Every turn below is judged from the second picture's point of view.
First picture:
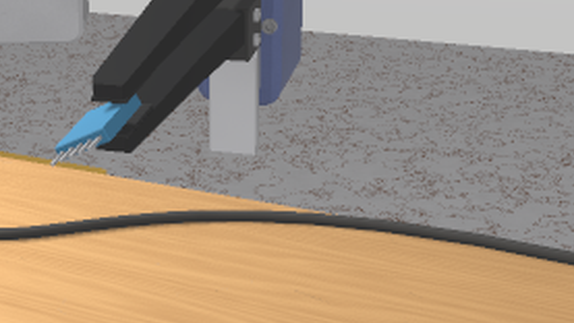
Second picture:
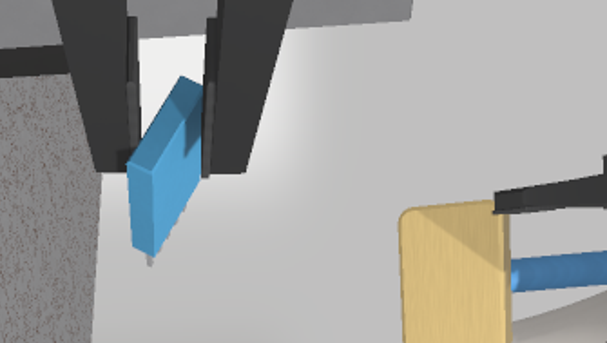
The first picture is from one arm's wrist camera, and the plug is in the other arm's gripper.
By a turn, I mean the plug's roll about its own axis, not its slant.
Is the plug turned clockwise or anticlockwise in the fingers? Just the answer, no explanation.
Clockwise
